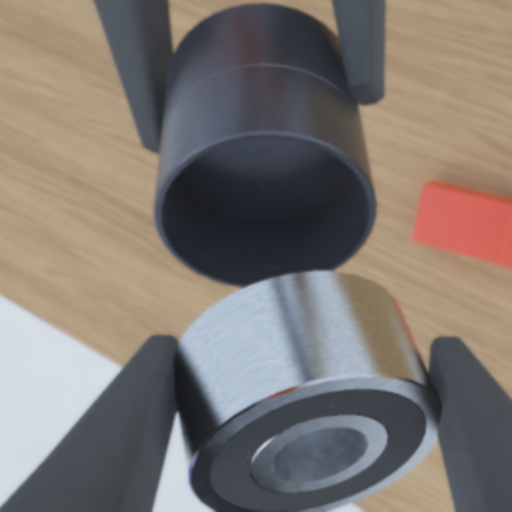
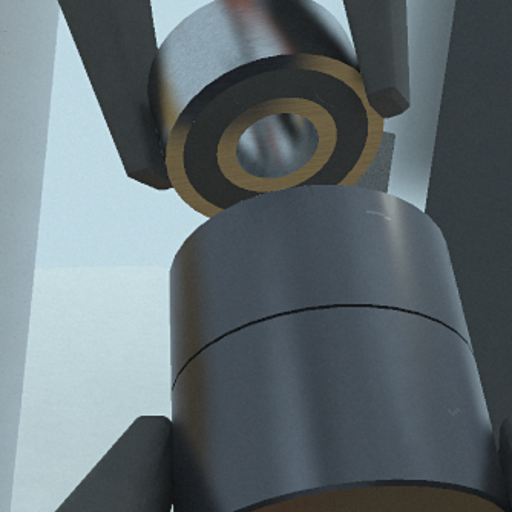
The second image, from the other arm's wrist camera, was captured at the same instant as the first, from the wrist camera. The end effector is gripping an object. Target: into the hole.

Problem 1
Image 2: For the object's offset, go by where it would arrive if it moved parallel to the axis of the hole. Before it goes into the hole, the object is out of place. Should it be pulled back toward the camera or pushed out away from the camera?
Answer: Pulled back
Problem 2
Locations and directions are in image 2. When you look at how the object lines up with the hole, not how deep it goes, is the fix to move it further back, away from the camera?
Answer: No
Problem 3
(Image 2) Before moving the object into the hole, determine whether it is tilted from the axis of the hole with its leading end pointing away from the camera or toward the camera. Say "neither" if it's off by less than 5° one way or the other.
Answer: neither
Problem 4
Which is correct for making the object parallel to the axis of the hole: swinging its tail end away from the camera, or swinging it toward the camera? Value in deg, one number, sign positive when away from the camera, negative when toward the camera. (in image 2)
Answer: -3
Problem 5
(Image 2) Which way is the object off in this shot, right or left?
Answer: It's off to the left.
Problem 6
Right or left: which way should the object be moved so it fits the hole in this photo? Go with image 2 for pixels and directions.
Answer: right
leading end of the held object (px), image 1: (290, 352)
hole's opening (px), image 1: (266, 219)
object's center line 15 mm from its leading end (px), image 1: (317, 447)
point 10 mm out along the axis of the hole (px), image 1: (268, 265)
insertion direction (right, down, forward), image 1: [-0.06, -0.70, 0.71]
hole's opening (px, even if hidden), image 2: (310, 275)
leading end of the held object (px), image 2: (277, 146)
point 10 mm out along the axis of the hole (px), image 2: (302, 217)
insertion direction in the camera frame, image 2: [0.12, 0.79, -0.60]
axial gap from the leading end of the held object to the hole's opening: 25.6 mm
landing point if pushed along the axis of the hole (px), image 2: (294, 285)
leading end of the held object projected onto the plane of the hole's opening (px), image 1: (283, 222)
